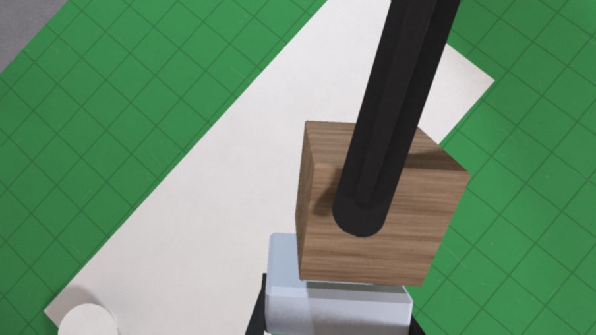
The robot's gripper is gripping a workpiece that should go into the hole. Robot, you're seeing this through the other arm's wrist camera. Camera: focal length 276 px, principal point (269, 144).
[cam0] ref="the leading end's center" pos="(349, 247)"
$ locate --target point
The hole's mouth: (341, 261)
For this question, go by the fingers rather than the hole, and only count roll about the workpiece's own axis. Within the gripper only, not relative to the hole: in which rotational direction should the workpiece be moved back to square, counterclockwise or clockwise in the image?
Clockwise
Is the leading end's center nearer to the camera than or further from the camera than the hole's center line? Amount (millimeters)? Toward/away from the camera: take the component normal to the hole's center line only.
nearer, 23.3 mm
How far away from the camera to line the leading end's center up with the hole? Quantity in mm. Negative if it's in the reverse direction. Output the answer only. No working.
23.3
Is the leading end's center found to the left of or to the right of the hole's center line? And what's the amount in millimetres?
right, 2.3 mm
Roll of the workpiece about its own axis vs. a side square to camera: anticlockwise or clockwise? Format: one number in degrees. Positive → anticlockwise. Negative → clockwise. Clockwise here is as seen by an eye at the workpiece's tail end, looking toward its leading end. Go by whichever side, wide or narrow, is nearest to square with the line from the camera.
22
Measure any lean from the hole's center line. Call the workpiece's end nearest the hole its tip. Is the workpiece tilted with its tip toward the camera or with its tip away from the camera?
It's tilted 16° with its tip away from the camera.
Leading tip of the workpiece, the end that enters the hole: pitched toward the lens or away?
Away
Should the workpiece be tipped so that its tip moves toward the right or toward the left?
Its tip should move toward the right.
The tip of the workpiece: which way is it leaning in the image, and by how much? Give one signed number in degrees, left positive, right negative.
6°
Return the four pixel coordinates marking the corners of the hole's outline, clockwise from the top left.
(297, 242), (373, 246), (397, 286), (301, 280)
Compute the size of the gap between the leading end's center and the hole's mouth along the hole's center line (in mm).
19.8 mm
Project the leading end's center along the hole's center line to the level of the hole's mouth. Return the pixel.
(344, 302)
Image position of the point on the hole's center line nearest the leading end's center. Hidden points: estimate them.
(345, 216)
